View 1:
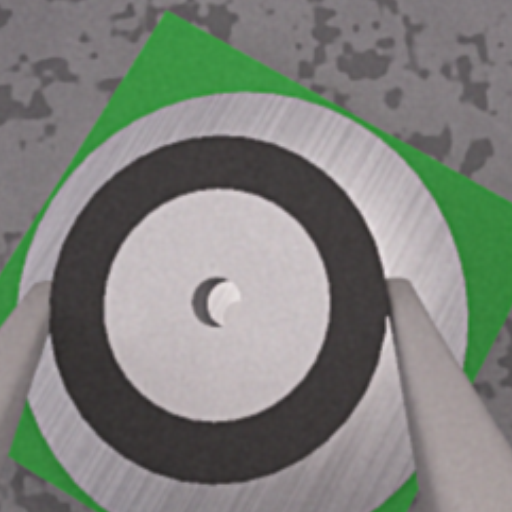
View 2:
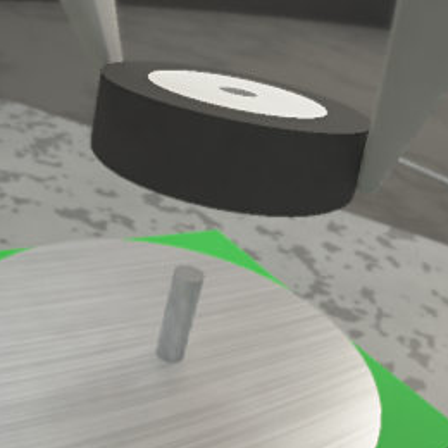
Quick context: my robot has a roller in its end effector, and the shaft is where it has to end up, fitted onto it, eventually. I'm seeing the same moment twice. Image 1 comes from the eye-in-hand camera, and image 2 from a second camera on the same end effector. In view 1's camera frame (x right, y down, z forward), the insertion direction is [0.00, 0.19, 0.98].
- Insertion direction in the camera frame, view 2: [-0.25, 0.91, 0.33]
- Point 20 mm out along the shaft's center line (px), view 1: (231, 321)
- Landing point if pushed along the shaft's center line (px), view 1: (239, 301)
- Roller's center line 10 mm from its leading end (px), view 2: (232, 118)
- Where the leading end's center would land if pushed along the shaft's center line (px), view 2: (196, 268)
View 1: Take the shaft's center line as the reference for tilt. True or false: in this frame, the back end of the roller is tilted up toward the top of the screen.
True
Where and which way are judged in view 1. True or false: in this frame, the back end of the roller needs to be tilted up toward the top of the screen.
False
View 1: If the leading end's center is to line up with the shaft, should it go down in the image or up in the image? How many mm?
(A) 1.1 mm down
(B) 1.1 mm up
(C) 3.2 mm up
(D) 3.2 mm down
D
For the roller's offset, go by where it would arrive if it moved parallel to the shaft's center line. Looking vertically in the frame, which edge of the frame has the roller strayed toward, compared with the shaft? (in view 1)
The top edge
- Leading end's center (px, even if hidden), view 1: (230, 303)
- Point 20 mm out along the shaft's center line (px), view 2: (210, 190)
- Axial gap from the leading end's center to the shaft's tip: 24.9 mm
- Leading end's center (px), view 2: (222, 165)
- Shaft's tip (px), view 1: (239, 317)
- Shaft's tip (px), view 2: (189, 273)
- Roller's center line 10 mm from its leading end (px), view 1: (221, 302)
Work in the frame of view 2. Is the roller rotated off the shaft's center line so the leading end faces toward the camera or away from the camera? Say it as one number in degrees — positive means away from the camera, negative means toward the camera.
-3.3
